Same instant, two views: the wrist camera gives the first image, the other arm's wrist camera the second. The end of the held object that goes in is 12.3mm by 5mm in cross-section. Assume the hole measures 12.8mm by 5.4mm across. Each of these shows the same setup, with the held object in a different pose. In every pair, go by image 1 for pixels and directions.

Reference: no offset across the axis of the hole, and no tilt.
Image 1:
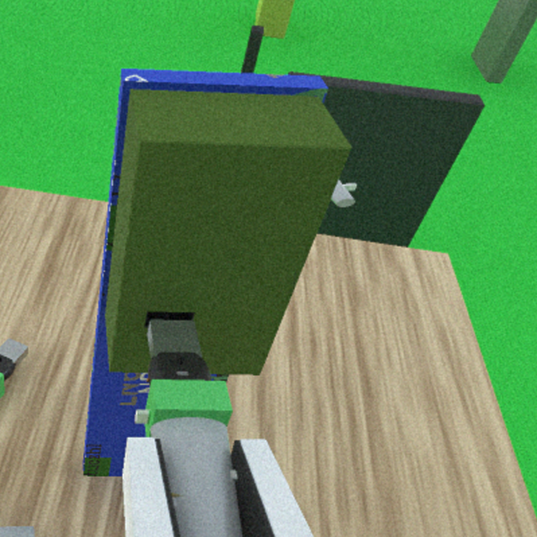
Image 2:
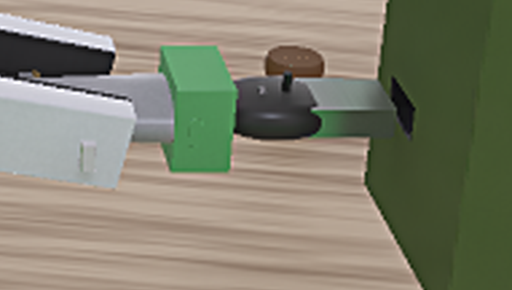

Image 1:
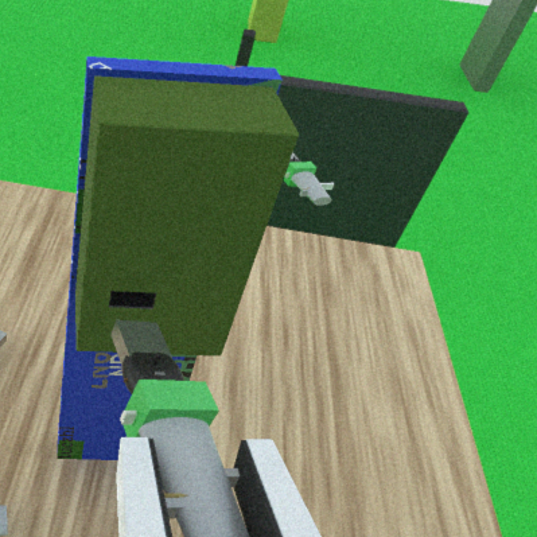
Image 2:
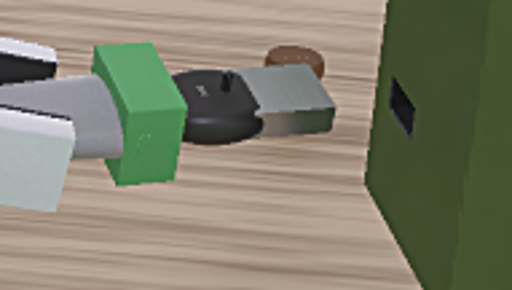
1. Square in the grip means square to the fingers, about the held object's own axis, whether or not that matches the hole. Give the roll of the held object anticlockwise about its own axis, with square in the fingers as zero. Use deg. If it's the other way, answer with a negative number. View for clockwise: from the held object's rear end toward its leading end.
-12

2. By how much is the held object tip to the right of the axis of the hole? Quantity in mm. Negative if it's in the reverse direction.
-0.6

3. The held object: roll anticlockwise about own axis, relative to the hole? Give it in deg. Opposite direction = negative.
-11

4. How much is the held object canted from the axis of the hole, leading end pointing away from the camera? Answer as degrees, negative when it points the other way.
-2

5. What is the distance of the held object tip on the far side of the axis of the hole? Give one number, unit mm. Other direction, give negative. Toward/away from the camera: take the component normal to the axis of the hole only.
-1.6
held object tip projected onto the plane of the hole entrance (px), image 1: [129, 296]
